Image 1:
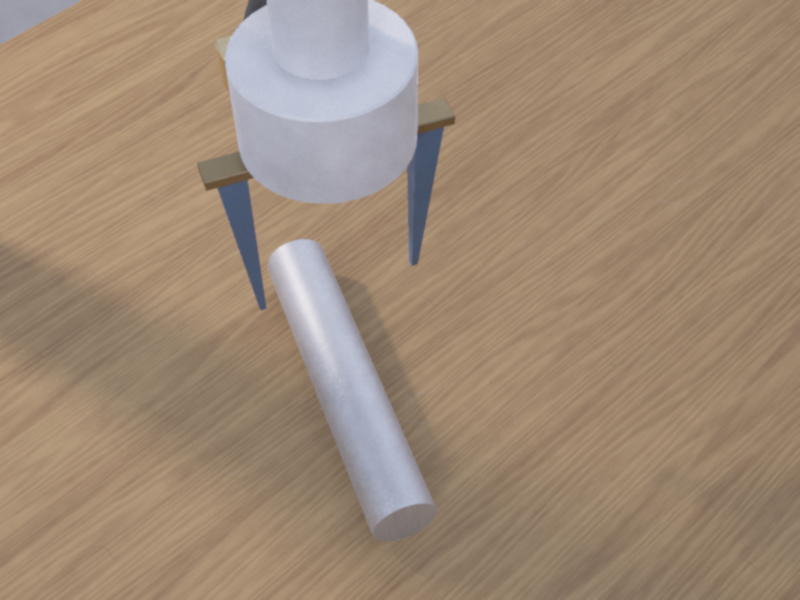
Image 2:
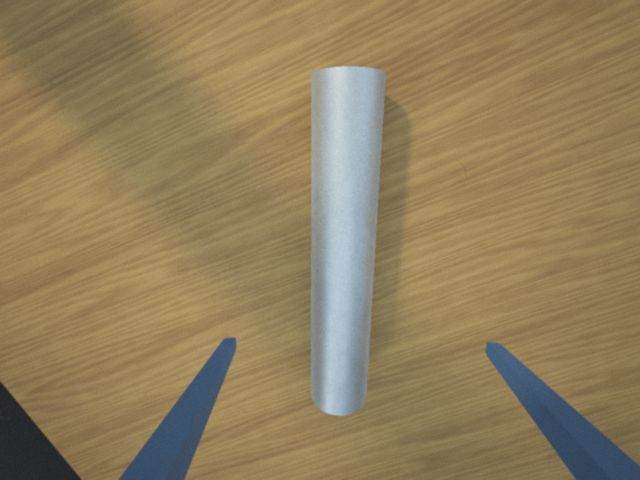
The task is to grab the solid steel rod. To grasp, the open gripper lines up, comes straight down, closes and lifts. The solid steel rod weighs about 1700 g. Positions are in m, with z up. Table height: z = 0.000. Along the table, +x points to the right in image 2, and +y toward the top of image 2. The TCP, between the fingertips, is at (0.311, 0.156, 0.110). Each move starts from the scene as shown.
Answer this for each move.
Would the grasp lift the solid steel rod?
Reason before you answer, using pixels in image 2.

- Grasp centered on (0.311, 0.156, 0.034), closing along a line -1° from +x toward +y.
Open fingertips: (271, 261) and (419, 264)
Their height above the table: 0.034 m
Way in: clear.
The fingers overlap it by 0.004 m from their tips.
They meet a corner or a slope.
That's too steep for friction to hold.
Answer: No

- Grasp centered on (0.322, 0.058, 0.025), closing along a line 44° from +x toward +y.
Open fingertips: (313, 429) and (404, 359)
Their height above the table: 0.025 m
Way in: clear.
The fingers overlap it by 0.012 m from their tips.
They meet a corner or a slope.
That's too steep for friction to hold.
Answer: No
